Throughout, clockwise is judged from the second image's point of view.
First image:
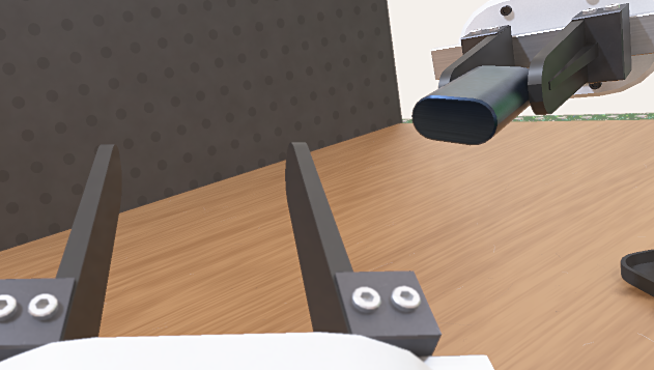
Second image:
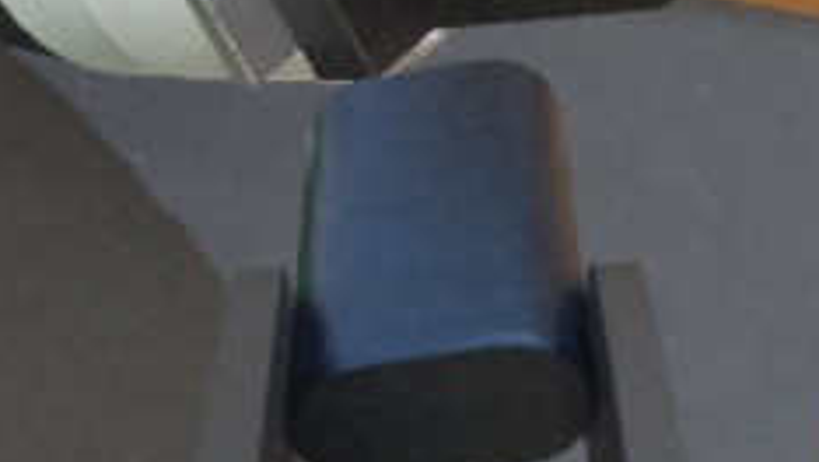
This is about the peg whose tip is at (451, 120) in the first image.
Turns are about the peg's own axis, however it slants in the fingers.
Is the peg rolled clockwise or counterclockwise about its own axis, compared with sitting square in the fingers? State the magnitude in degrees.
10° counterclockwise

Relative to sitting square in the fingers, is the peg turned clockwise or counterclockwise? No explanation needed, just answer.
Counterclockwise

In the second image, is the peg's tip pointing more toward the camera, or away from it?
Away
